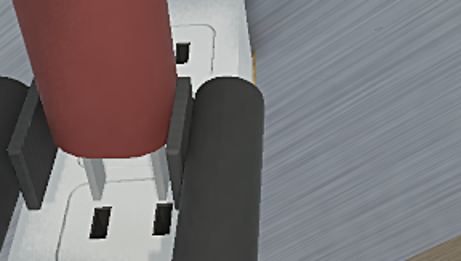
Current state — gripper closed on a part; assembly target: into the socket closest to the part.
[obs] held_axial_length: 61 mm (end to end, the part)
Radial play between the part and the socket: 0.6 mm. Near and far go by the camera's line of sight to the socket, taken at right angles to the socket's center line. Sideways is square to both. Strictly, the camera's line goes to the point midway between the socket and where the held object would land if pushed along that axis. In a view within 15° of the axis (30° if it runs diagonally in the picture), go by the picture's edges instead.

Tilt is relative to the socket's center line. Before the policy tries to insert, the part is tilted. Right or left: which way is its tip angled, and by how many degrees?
Left, 3.4 degrees
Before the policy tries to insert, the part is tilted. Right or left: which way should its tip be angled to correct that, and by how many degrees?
Right, 3.4 degrees
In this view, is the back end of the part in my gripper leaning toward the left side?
No
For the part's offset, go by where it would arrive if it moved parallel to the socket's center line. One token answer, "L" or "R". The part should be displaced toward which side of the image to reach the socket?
L
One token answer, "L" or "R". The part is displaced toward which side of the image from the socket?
R
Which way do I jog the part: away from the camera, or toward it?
toward
